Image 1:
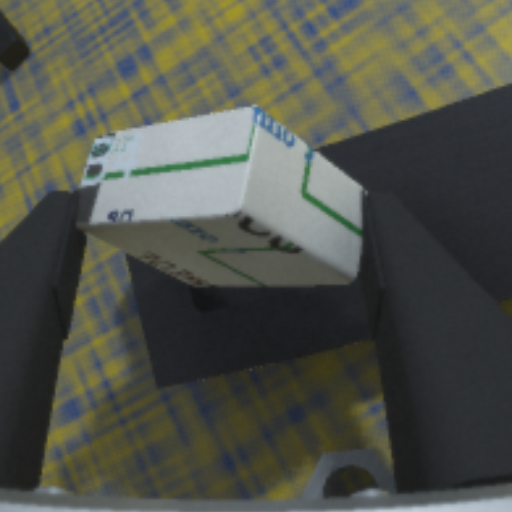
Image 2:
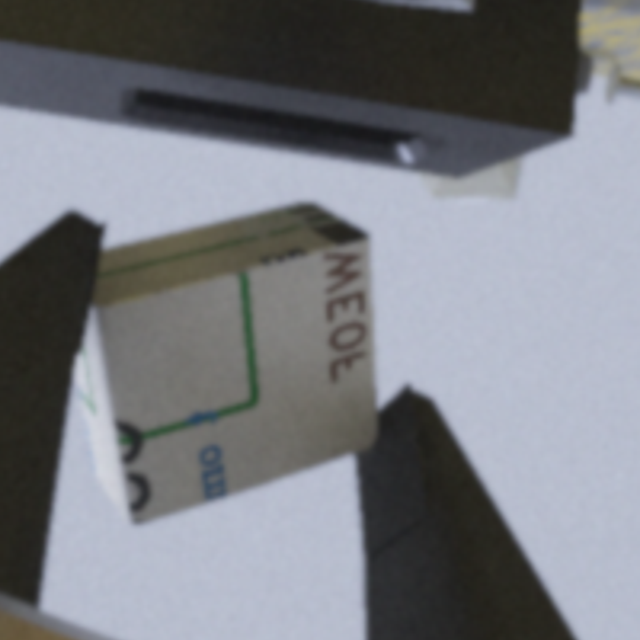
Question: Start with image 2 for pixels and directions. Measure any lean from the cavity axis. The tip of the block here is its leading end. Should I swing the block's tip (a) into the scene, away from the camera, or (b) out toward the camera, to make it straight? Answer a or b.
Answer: a
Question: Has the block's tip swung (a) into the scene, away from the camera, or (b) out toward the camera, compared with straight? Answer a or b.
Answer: b
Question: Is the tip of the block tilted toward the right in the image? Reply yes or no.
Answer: no
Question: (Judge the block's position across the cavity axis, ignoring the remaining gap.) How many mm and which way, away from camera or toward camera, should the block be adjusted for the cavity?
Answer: 1.5 mm away from the camera.
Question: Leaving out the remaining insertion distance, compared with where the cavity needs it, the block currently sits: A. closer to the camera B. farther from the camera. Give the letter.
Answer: A
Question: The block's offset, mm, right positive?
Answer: -6.8 mm
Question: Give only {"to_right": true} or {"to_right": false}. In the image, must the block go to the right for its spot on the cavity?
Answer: {"to_right": true}
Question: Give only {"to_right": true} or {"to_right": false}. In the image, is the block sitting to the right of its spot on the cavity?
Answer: {"to_right": false}
